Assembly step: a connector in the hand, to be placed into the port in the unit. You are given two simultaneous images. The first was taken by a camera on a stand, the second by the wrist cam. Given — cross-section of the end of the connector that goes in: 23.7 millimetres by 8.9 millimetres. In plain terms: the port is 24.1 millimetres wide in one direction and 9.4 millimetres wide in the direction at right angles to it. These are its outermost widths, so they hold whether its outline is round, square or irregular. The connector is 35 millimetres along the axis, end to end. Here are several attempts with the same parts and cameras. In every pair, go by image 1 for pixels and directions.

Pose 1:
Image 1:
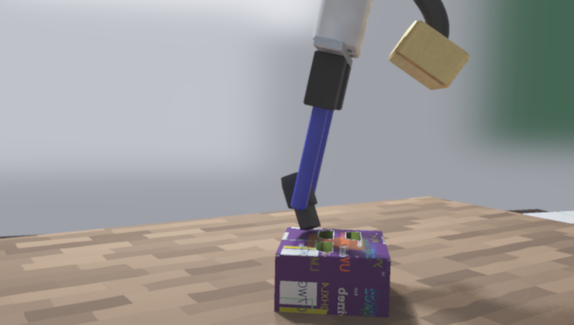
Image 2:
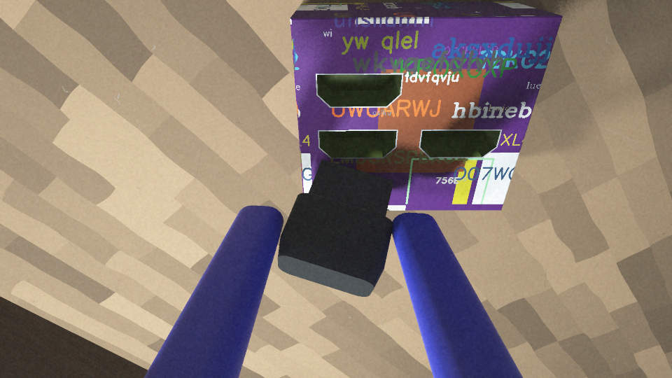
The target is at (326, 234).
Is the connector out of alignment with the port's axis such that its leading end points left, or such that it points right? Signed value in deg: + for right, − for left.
19
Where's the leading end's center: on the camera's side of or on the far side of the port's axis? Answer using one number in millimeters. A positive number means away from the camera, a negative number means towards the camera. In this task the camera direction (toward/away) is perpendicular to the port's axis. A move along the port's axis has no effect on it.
0.9
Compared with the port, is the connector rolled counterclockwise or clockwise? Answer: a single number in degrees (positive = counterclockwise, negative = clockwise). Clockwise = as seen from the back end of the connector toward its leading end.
-10

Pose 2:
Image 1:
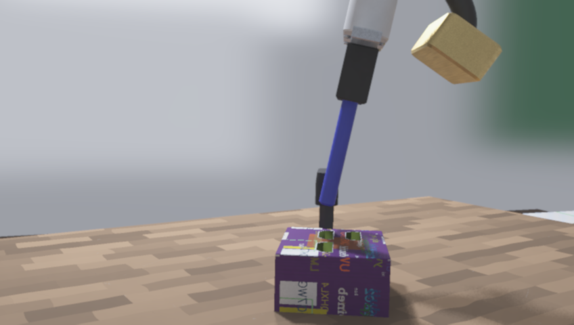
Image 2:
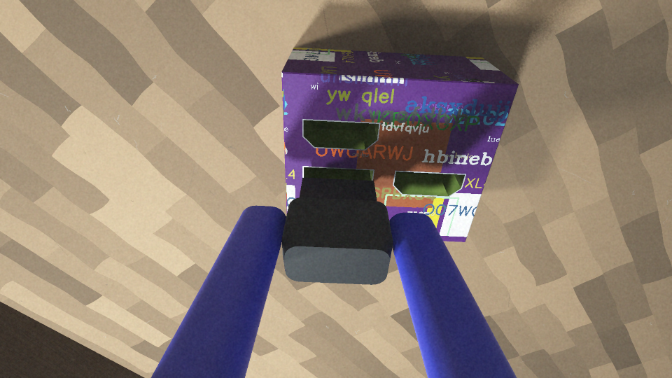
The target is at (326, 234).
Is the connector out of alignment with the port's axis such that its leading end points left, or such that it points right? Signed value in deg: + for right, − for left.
0
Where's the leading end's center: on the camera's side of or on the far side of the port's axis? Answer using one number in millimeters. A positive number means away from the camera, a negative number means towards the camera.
0.0
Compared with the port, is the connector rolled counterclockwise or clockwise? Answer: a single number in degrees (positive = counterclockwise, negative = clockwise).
0

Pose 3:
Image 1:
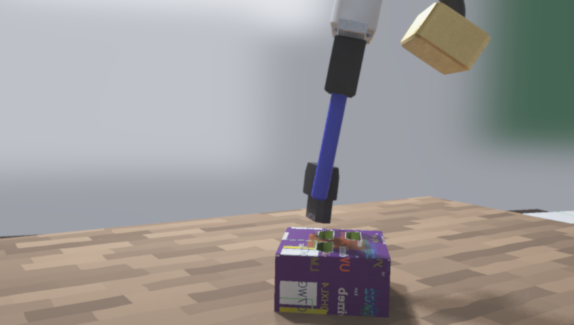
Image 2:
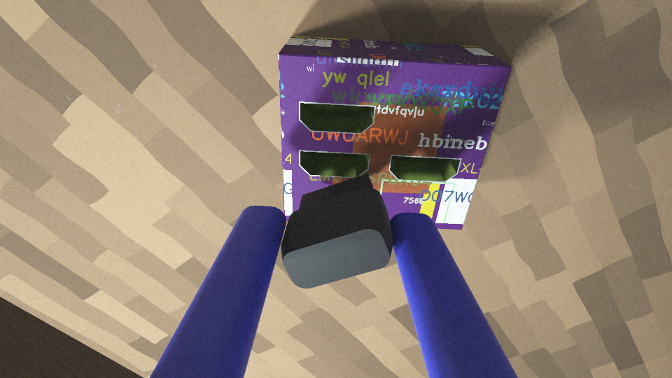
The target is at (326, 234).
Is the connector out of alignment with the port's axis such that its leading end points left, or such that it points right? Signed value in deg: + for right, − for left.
-5
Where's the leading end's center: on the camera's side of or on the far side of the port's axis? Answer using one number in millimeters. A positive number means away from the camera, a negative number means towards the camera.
-2.1
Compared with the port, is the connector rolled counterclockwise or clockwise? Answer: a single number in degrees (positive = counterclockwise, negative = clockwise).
24

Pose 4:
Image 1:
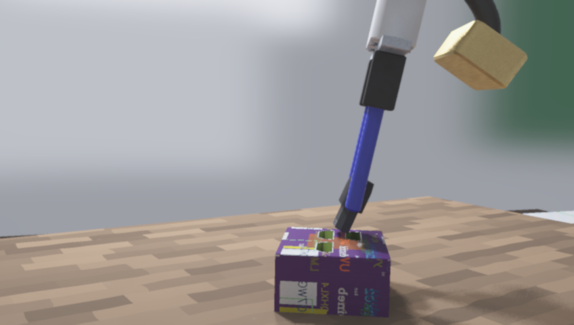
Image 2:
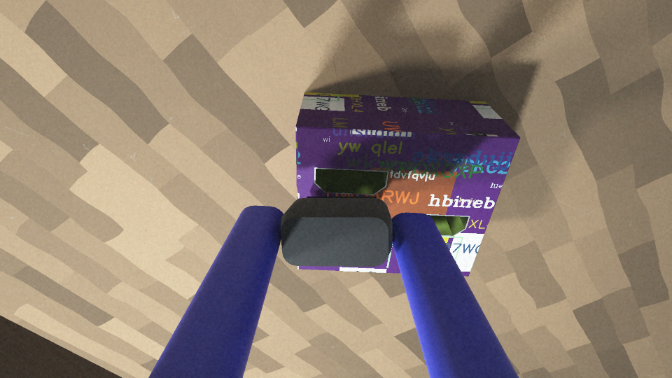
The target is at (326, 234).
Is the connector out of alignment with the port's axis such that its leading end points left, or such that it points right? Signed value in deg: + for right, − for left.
-23
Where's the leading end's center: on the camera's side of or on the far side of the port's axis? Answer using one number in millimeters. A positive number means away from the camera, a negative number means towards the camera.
2.5
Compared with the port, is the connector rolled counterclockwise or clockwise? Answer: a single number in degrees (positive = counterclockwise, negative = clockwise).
5

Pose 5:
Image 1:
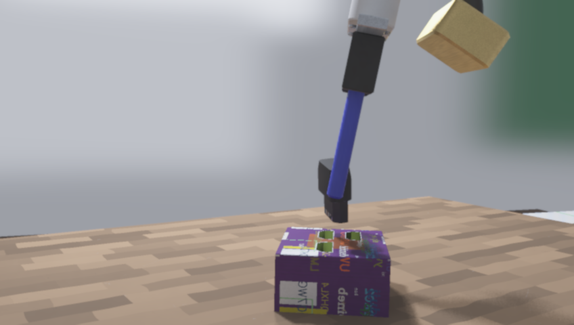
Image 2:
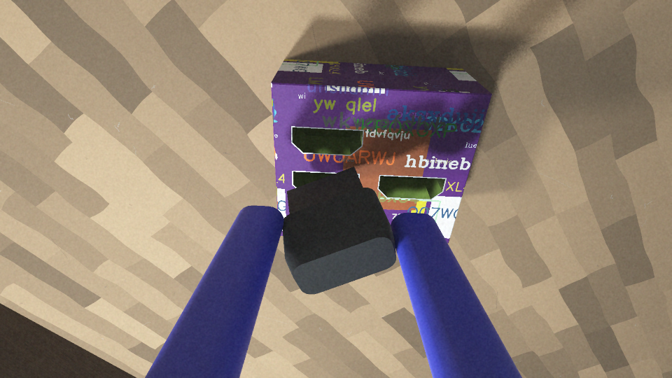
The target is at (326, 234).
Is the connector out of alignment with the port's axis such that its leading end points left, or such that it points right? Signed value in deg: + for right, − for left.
3
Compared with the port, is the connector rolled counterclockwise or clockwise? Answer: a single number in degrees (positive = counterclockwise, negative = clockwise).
20
